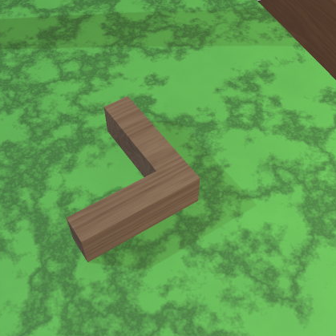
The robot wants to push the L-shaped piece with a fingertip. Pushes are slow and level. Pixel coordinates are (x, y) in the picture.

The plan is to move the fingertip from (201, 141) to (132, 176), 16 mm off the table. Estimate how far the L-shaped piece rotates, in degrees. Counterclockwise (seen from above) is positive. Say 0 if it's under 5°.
0
